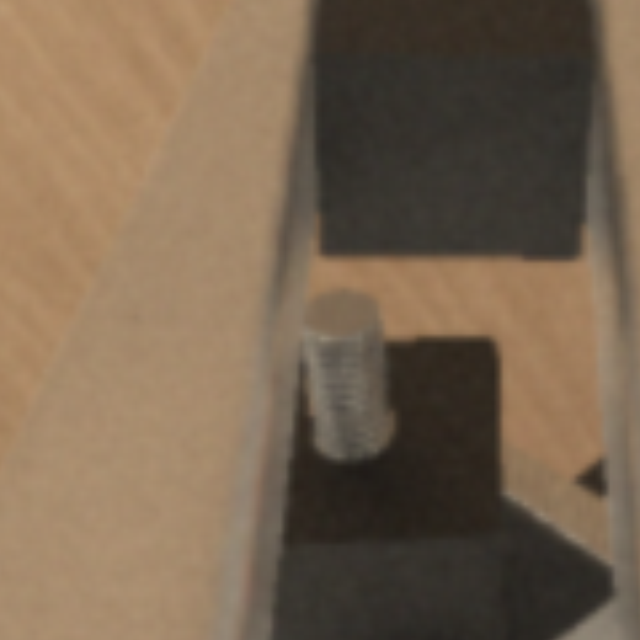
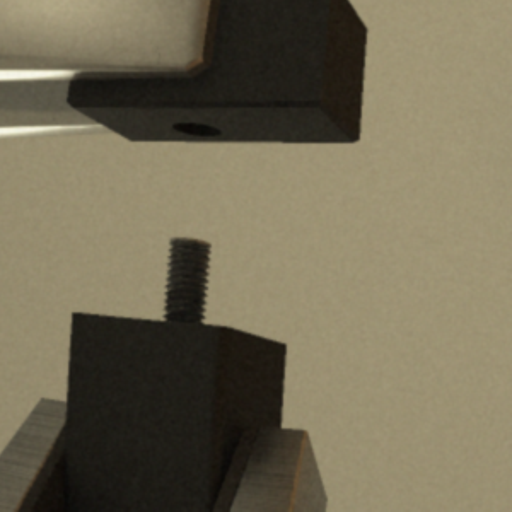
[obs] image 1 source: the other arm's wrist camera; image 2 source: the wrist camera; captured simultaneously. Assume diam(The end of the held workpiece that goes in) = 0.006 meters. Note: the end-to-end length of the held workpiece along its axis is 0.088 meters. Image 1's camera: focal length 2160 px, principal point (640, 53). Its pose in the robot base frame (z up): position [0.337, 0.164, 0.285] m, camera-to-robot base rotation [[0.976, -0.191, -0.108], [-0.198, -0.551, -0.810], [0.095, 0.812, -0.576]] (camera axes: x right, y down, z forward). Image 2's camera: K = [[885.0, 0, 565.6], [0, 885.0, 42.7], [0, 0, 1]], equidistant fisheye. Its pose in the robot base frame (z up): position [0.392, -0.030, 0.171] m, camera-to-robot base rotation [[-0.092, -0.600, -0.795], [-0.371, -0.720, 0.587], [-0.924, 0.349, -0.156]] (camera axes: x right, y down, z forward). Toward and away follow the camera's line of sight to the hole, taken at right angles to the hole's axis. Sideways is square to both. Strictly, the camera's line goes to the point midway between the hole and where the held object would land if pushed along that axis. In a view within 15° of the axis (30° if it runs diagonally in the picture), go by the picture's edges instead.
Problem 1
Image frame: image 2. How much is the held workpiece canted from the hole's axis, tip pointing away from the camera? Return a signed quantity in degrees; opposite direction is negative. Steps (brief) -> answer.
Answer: If it were straight, the held workpiece would be seen about 83° from end-on
It's seen about 80° from end-on
Its tail end leans 83 - 80 = 3° nearer to the camera, so its tip points further from the camera
So: 3
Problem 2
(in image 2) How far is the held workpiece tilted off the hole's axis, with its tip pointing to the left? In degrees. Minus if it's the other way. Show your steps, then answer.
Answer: Tip at (191, 241)
30 mm back along its center line: (175, 469)
If it were straight, that would be at (181, 468)
The difference has a component of 5.8 px to the left
At about 7.72 px/mm, that's 5.8 / 7.72 = 0.8 mm
Its tail end leans asin(0.8 / 30) = 2° that way, so its tip points to the right
So: -2
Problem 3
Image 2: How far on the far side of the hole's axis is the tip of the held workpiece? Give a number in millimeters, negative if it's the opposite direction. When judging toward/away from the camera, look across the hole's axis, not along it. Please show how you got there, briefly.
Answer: Image 2: tip at (191, 241), hole at (196, 129)
Image 1: tip at (341, 312), hole at (430, 139)
Let g be the gap along the axis, d the offset away from image 2's camera, and s the offset to the right in image 2
s ≈ 0.6 mm
In image 2 it looks 14.8 mm out along the axis: 0.97 g + 0.24 d = 14.8
In image 1 it looks -6.3 mm across the axis (right is positive): -0.9 d - 0.44 s = -6.3
Solving: g = 13.6 mm, d = 6.7 mm
So: 6.7
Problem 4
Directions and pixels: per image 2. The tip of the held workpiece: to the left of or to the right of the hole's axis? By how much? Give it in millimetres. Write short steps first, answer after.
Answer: Tip at (191, 241), hole at (196, 129)
Gap along the axis ≈ 13.6 mm
Pushed straight in, it lands at (200, 142)
Its miss has a component of 4.5 px to the right
Scale that way ≈ 7.43 px/mm
Offset = 4.5 / 7.43 = 0.6 mm
So: 0.6 mm right
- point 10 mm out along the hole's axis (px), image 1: (429, 253)
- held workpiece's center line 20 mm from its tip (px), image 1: (360, 514)
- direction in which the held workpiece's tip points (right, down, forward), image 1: [0.00, -0.84, -0.54]
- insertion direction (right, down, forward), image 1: [0.06, -0.84, -0.53]
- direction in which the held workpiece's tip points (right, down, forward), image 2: [-0.01, -0.91, 0.41]
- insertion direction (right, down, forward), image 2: [-0.01, -0.93, 0.36]
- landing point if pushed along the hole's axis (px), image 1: (338, 158)
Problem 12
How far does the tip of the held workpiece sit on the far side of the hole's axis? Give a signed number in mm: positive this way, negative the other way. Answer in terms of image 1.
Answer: -2.2
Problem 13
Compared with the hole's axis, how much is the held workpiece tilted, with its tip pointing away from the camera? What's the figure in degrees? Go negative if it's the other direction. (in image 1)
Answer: 0
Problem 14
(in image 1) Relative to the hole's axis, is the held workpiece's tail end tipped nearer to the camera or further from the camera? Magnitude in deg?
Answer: 0°
